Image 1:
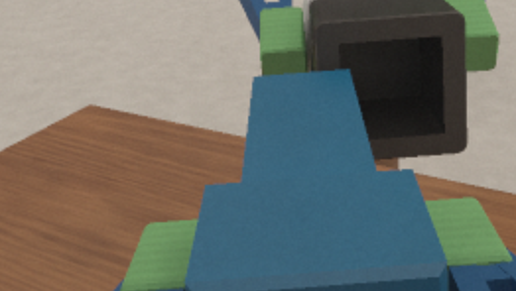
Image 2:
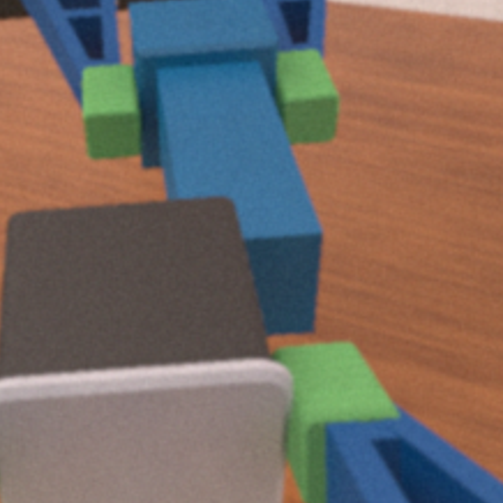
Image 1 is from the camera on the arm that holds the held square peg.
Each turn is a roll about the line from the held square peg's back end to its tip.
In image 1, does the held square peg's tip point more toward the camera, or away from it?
Away

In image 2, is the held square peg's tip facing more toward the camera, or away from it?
Toward

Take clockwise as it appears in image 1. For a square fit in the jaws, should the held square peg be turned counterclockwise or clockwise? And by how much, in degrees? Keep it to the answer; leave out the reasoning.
0°
